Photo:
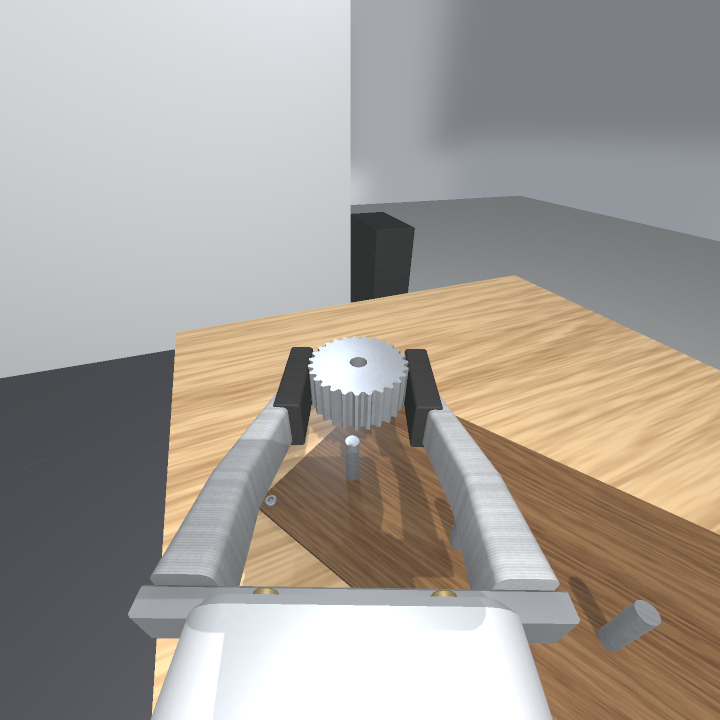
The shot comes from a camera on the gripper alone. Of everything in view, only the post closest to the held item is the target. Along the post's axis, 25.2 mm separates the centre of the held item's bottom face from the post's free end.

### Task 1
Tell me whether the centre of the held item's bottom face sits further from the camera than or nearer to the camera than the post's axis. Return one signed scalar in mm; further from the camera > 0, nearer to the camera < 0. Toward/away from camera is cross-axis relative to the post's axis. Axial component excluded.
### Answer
4.5
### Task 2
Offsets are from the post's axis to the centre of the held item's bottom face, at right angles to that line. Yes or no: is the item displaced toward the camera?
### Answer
No
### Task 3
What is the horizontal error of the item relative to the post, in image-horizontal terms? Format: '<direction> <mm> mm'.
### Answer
right 2.3 mm
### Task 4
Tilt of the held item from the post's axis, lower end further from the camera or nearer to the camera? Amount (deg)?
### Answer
0 deg
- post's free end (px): (352, 440)
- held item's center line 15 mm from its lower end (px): (358, 368)
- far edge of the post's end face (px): (352, 435)
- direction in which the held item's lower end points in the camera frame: [-0.02, 0.81, 0.58]
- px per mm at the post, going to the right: 2.1
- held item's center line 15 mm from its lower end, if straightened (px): (358, 368)
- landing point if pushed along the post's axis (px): (357, 433)
